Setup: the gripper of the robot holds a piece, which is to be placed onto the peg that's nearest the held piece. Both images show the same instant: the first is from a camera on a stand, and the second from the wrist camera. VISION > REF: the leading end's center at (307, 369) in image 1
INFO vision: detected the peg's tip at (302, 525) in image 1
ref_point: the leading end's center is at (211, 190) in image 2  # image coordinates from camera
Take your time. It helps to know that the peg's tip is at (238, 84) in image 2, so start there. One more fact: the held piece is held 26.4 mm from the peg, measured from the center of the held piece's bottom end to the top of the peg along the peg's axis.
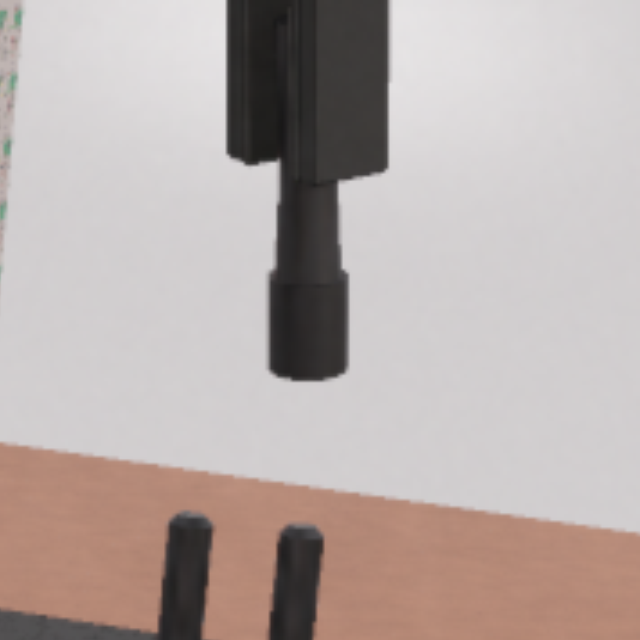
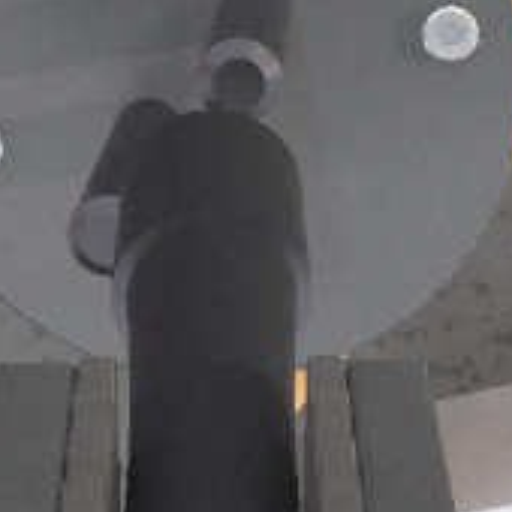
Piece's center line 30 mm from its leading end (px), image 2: (212, 418)
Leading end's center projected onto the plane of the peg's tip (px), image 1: (291, 525)
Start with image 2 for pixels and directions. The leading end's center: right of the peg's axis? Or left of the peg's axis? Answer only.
Left
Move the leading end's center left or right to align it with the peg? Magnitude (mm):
Right, 0.7 mm
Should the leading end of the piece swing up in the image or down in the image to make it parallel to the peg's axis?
Down
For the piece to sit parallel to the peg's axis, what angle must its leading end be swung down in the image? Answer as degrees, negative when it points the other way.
10
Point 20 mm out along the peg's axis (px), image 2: (226, 143)
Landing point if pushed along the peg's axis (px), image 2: (230, 104)
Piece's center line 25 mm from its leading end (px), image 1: (308, 222)
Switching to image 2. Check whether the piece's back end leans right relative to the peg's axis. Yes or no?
Yes
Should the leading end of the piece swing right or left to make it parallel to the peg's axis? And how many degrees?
Right, 3°
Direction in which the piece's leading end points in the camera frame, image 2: [-0.04, -0.40, 0.92]
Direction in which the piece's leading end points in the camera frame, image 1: [0.02, 0.93, 0.36]
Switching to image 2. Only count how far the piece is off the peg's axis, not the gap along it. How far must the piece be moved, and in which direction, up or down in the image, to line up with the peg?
1.8 mm up
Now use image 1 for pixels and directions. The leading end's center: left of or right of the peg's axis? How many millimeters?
Left, 1.9 mm
